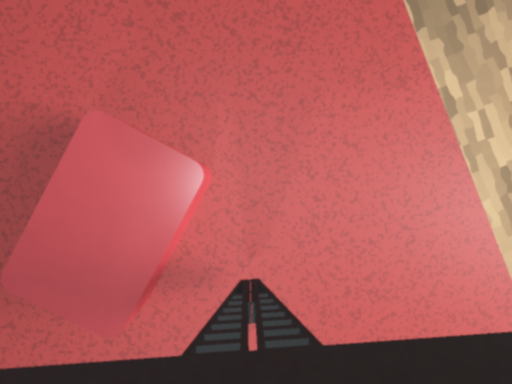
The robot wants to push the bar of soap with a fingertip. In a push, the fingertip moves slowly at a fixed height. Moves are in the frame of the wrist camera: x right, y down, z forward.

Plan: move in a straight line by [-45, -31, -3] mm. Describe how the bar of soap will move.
It slides, and turns counterclockwise by about 10° (seen from above).
